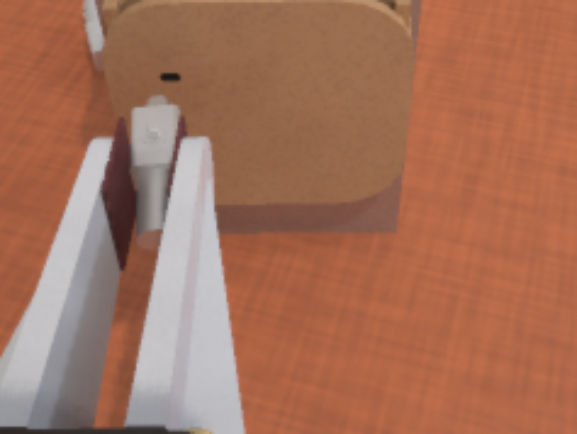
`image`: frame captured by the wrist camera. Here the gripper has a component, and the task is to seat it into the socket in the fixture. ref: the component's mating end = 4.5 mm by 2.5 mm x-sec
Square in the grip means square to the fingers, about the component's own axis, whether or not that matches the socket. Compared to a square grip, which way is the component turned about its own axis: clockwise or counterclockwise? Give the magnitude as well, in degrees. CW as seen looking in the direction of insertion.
Unclear from this view: somewhere between 9° clockwise and 32° counterclockwise. I'd look again from closer, or from another side.
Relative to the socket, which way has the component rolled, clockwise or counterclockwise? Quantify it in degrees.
Can't tell exactly from this view: somewhere between 24° clockwise and 16° counterclockwise. I'd look again from closer, or from another side.
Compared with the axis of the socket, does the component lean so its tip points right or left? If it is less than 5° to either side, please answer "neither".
Left
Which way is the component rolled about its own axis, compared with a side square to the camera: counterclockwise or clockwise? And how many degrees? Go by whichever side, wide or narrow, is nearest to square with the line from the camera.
Unclear from this view: probably between 1° counterclockwise and 41° counterclockwise. A closer look or another angle would help.
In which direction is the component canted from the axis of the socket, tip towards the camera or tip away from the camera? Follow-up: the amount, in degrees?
2° away
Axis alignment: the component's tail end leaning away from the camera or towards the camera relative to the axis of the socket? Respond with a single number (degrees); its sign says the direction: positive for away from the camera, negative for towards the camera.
-2
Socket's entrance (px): (170, 77)
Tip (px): (157, 98)
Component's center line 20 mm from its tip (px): (157, 167)
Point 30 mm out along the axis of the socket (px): (154, 178)
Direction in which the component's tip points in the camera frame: [-0.11, -0.72, 0.68]
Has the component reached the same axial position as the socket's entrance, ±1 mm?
No
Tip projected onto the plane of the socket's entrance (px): (161, 74)
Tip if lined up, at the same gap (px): (166, 101)
